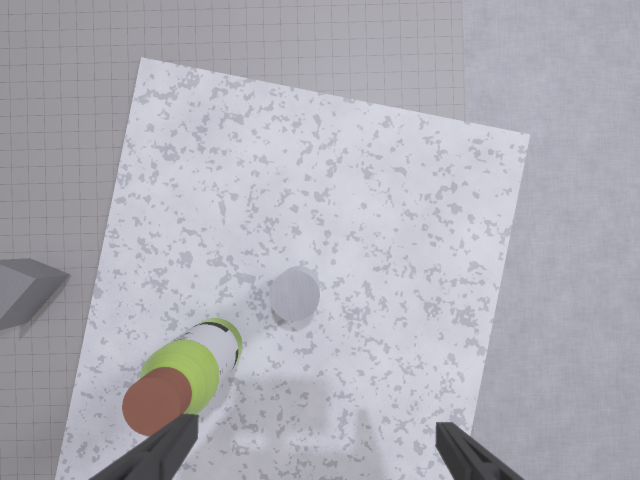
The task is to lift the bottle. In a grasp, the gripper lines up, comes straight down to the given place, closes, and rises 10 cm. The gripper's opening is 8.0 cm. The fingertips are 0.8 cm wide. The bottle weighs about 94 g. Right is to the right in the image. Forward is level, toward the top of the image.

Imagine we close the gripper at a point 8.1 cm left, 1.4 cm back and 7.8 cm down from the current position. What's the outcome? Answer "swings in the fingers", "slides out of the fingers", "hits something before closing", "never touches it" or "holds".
holds
